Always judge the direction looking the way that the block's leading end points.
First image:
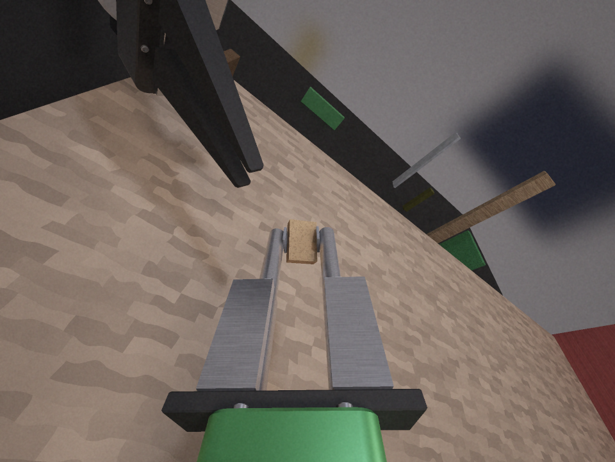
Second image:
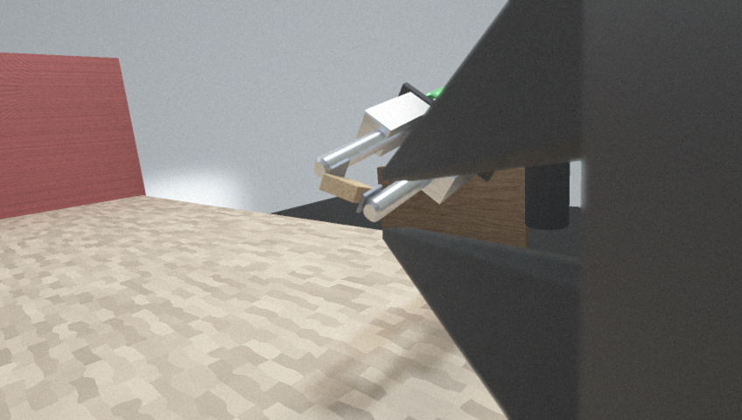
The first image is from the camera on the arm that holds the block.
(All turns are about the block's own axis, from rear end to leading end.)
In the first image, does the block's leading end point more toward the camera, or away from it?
away

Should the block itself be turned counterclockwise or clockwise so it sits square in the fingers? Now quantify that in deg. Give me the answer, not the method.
18° counterclockwise
